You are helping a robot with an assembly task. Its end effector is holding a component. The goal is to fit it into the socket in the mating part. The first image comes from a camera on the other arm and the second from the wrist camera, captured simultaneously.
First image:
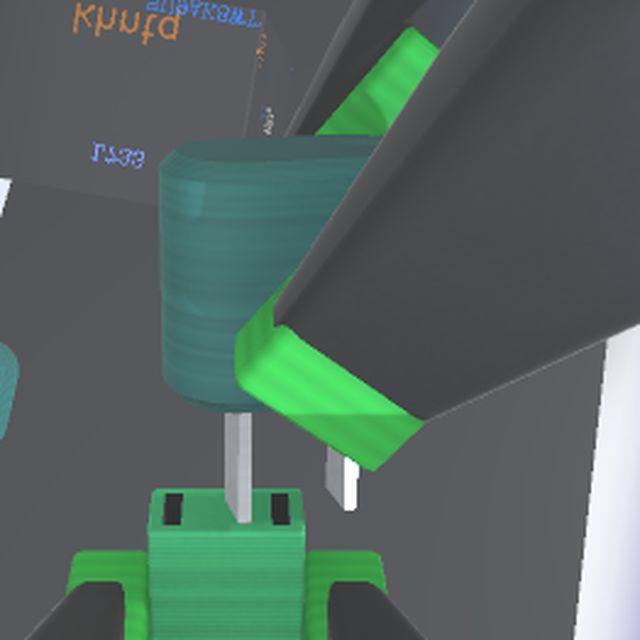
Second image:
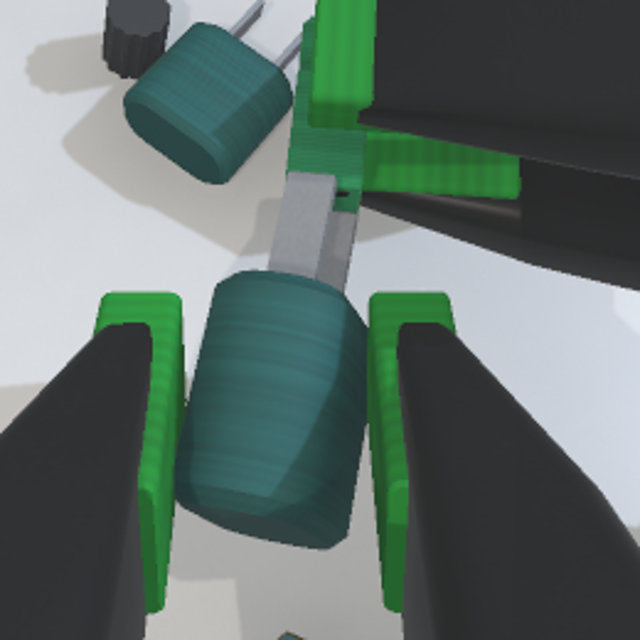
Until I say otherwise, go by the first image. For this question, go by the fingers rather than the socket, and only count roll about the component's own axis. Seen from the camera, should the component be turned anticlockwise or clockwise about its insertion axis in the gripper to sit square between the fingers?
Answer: Clockwise
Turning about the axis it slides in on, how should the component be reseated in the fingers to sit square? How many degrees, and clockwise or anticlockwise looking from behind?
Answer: 15 degrees clockwise
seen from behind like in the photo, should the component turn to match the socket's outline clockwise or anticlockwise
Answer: clockwise
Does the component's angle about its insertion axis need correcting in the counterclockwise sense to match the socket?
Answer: No.
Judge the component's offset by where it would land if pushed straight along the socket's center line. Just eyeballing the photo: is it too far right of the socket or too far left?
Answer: It's too far right.
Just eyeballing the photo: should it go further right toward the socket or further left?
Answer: It should go further left.
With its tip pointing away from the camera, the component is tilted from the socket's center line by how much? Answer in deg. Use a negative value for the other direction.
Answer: -5
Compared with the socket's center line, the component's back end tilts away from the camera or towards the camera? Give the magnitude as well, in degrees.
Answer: 5 deg away
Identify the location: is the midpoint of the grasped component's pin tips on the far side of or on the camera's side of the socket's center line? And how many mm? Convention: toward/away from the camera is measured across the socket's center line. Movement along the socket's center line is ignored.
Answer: 0 mm
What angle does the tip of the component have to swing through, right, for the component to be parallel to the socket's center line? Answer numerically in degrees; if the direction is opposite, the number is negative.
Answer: 0
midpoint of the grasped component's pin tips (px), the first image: (289, 506)
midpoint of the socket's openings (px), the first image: (226, 509)
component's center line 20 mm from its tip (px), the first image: (292, 345)
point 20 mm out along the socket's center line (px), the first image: (226, 355)
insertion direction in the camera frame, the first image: [0.00, 0.91, 0.42]
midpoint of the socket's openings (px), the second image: (321, 208)
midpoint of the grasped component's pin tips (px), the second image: (324, 193)
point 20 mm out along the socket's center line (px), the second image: (307, 352)
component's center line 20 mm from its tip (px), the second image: (295, 341)
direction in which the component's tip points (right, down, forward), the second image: [0.20, -0.87, 0.45]
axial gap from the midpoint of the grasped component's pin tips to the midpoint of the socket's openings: 1 mm
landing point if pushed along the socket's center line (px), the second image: (325, 189)
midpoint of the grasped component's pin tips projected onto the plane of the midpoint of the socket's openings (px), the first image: (289, 510)
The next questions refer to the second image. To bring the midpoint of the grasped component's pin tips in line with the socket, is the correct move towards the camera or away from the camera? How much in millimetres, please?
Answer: 7 mm away
